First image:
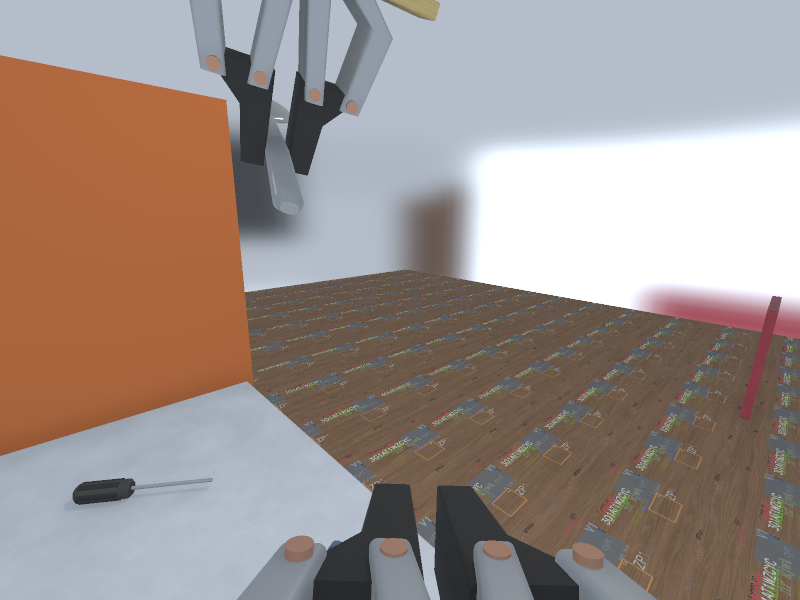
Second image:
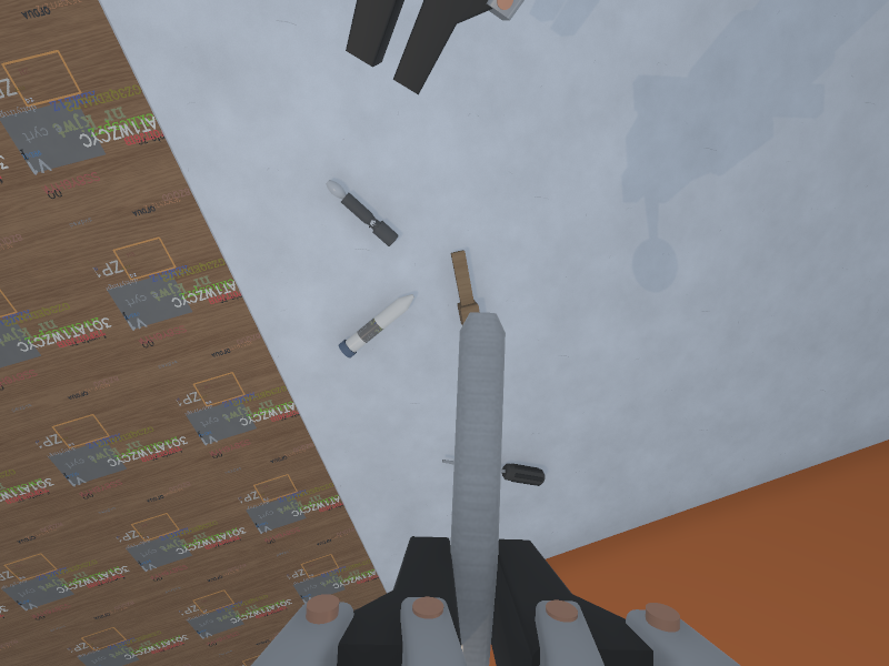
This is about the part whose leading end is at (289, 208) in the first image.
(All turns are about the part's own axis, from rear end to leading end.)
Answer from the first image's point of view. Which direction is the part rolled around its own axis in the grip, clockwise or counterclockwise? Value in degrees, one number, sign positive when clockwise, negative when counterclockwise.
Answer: 5

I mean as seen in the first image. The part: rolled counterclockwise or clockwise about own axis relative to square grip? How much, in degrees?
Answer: clockwise, 5°
